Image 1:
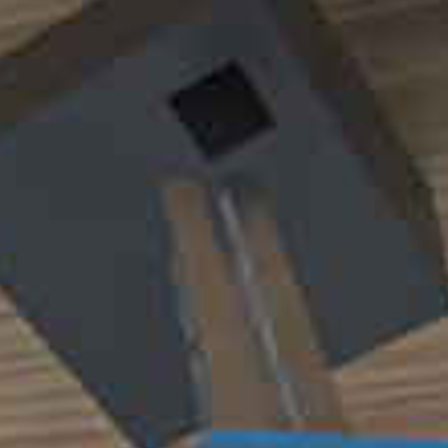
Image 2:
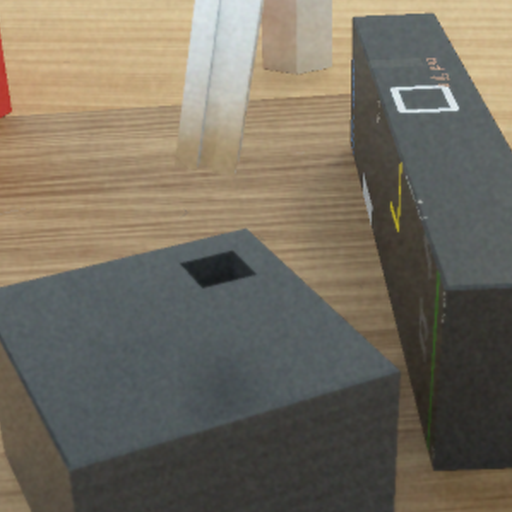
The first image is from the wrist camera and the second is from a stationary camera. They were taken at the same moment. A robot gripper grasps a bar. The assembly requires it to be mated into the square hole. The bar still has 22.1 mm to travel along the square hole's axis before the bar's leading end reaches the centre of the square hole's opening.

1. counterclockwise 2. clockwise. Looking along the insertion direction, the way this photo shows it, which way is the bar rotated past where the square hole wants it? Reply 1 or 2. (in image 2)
2

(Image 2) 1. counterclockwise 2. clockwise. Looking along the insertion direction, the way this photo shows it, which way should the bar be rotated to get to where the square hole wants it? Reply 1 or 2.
1

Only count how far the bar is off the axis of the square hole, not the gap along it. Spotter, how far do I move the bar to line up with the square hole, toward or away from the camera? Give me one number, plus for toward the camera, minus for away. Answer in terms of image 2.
-2.5 mm

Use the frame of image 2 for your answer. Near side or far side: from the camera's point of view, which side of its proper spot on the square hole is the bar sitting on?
Near side

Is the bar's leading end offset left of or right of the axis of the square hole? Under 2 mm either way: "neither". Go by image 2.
neither

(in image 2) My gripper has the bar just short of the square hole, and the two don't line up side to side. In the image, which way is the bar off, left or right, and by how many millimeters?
Left, 0.7 mm

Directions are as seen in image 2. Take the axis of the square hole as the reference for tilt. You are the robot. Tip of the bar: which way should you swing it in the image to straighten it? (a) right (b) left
a

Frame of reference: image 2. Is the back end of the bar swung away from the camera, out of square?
Yes

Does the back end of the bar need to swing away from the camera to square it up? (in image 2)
No
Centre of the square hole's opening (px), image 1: (221,111)
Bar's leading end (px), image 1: (210,216)
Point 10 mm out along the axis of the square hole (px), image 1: (217,147)
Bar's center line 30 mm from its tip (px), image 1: (249,357)
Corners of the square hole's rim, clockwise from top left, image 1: (163,98), (235,58), (279,125), (208,163)
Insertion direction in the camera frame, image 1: [-0.07, -0.55, 0.84]
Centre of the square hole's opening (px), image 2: (218,268)
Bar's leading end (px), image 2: (208,161)
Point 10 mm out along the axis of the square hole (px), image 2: (215,219)
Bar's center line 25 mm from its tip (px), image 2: (228,14)
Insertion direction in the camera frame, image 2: [0.04, 0.85, 0.52]
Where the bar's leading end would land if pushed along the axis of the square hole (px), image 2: (214,275)
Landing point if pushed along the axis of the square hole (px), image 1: (219,130)

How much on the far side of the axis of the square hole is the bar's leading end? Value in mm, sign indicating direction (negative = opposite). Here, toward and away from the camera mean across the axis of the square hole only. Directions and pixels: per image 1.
2.6
